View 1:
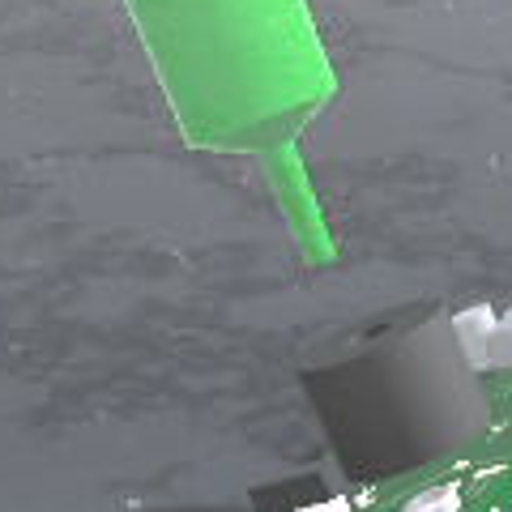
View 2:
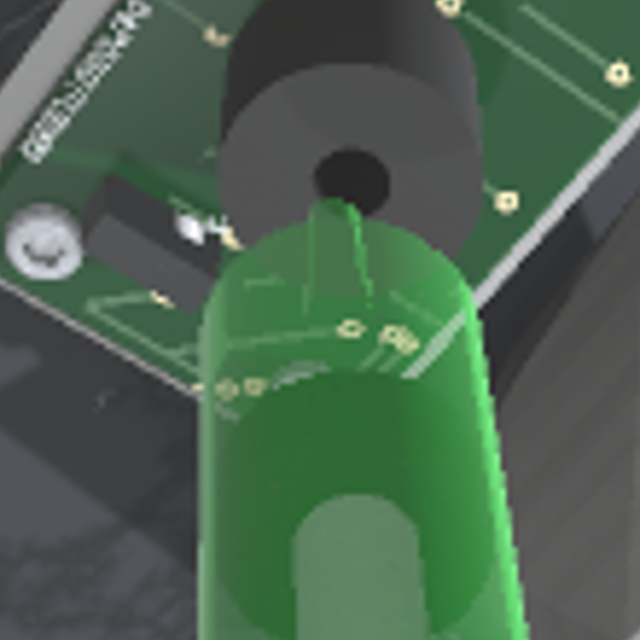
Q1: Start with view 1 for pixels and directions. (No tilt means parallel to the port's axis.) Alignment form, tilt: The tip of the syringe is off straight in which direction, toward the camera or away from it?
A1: The tip is off straight by 3° toward the camera.
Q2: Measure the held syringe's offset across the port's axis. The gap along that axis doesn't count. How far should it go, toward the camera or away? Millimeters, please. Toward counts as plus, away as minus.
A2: +2.1 mm
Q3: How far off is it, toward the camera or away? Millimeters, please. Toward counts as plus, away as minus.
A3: -2.1 mm
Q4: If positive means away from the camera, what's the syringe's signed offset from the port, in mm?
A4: +2.1 mm
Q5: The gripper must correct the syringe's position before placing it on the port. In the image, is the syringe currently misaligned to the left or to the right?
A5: To the left
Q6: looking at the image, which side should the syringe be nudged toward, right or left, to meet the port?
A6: right
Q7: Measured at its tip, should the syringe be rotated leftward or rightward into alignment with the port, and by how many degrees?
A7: Rightward, 2°
